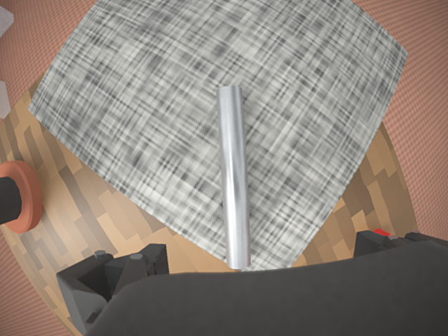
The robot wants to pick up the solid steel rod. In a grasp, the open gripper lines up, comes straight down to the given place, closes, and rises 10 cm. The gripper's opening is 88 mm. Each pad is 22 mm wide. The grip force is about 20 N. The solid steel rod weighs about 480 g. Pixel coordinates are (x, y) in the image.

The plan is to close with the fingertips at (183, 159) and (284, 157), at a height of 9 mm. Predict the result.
It's held firmly, and lifts cleanly.
